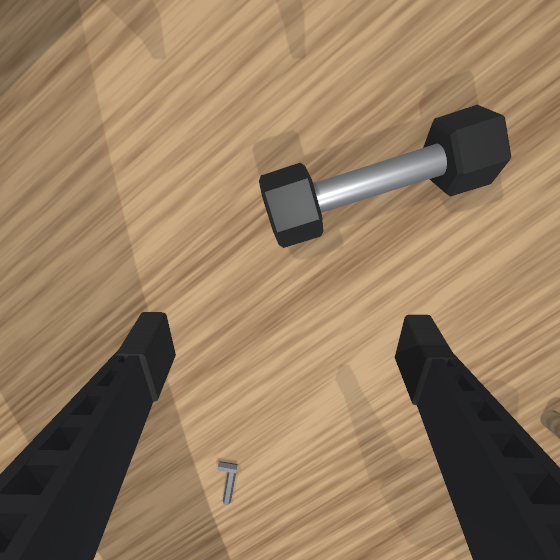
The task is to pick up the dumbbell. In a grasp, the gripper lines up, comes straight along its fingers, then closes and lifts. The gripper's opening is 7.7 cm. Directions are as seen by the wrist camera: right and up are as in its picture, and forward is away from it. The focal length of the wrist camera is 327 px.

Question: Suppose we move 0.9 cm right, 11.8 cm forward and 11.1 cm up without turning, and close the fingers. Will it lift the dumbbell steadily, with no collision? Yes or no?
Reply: No

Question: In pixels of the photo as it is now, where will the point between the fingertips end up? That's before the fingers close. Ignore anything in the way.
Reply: (295, 148)

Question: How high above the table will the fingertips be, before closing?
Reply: 5.2 cm

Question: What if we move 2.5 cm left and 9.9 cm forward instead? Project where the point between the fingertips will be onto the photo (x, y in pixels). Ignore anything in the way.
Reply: (244, 309)
